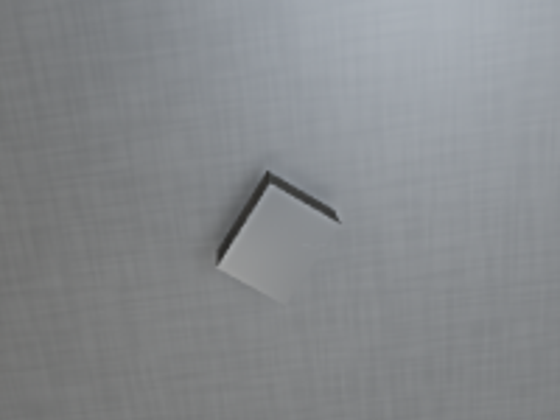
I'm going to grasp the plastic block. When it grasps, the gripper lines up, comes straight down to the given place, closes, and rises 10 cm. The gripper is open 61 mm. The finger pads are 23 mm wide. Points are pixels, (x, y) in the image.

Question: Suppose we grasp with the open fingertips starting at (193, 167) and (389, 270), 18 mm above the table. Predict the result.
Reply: The fingers miss it, and close on air.
